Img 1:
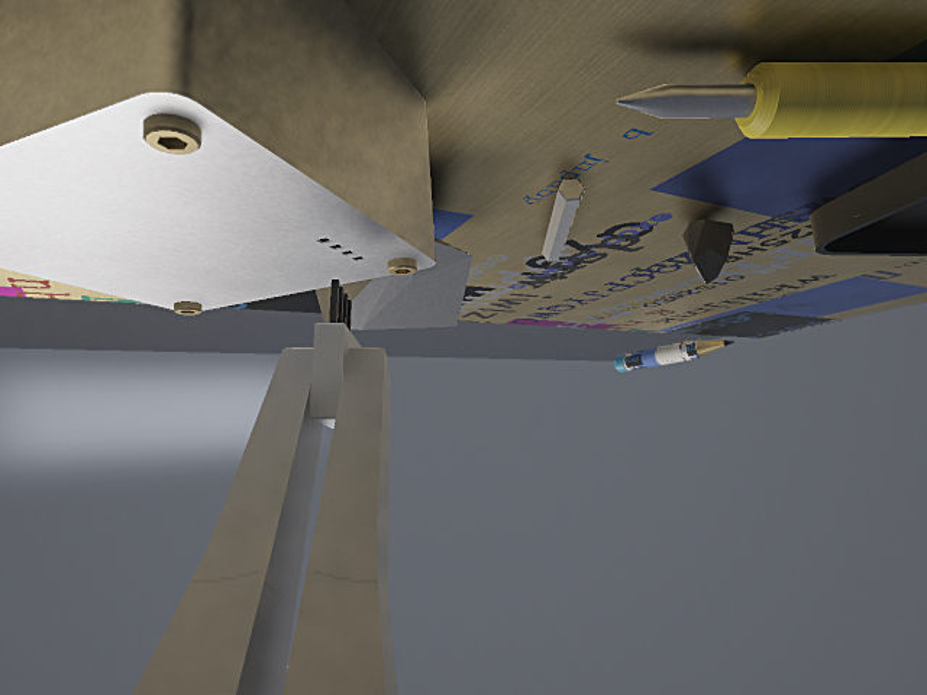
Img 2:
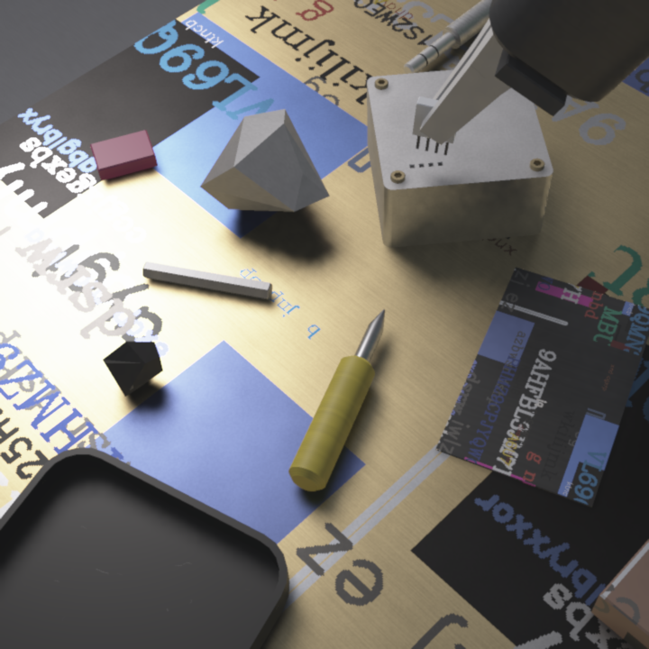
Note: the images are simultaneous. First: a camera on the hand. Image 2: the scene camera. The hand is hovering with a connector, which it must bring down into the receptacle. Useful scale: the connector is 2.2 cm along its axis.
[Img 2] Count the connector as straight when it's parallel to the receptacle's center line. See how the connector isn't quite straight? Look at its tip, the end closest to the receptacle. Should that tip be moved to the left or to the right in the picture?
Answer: Right

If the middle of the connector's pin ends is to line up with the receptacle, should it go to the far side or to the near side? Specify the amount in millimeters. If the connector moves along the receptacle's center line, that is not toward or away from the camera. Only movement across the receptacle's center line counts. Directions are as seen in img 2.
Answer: 0 mm

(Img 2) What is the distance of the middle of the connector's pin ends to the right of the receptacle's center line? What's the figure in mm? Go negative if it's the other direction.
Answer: 2

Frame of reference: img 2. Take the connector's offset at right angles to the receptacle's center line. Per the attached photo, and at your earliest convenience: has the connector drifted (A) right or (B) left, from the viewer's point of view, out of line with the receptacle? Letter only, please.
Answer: A

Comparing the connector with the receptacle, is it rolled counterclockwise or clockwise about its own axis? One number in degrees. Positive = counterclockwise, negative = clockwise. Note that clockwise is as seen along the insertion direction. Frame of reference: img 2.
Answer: -21.5
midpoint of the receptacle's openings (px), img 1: (342, 250)
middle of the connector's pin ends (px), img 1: (342, 291)
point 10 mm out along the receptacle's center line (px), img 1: (344, 307)
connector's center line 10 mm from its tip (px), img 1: (339, 350)
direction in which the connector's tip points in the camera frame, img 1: [0.00, -0.97, 0.23]
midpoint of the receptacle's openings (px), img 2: (426, 165)
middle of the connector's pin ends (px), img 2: (431, 151)
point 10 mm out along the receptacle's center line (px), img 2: (427, 145)
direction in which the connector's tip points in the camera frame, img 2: [-0.04, 0.63, 0.78]
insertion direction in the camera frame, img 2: [0.03, 0.59, 0.81]
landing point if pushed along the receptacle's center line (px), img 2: (430, 165)
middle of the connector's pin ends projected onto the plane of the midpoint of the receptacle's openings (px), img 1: (340, 247)
